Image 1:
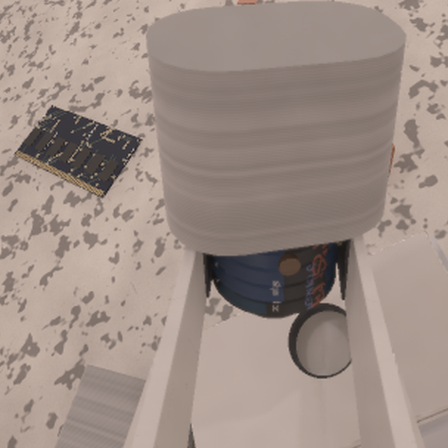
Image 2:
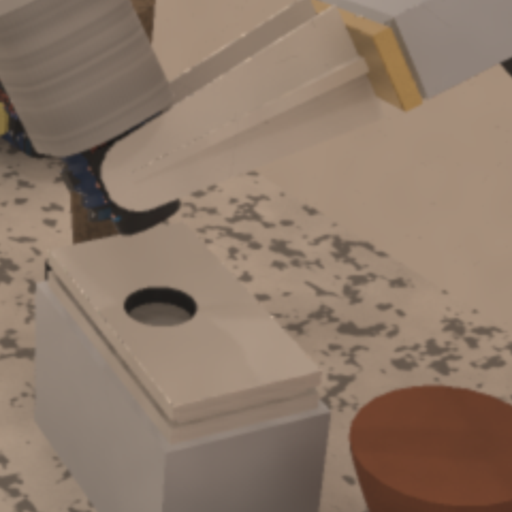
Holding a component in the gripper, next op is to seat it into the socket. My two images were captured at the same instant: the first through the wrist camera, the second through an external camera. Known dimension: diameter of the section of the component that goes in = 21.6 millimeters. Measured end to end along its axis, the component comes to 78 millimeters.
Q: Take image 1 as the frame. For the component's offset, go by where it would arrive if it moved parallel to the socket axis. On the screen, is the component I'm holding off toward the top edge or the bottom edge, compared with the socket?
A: top

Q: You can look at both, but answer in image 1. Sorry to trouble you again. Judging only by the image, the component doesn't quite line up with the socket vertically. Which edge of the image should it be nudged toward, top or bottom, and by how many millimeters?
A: Bottom, 5 mm

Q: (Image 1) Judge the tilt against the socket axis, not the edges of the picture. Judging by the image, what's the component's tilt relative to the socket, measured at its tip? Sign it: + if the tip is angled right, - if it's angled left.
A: -18.3°

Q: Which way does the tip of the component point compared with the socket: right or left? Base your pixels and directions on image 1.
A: Left

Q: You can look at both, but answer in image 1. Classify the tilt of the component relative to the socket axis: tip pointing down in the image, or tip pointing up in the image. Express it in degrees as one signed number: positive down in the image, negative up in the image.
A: 25.2

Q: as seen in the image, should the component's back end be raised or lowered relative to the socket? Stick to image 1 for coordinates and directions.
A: it should be lowered.
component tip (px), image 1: x=273, y=290
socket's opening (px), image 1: x=322, y=339
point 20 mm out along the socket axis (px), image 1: x=304, y=322
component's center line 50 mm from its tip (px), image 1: x=274, y=141
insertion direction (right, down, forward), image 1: [0.36, 0.54, 0.77]
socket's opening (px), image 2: x=160, y=306
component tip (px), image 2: x=150, y=220
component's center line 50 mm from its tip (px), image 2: x=80, y=74
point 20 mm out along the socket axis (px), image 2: x=163, y=253
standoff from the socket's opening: 35 mm
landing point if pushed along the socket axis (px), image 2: x=145, y=314
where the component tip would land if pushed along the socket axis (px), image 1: x=308, y=324

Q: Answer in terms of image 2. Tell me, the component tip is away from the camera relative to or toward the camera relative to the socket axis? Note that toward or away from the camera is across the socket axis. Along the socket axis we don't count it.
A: toward

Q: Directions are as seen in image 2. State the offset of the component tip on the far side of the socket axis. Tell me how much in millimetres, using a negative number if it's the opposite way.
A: -5
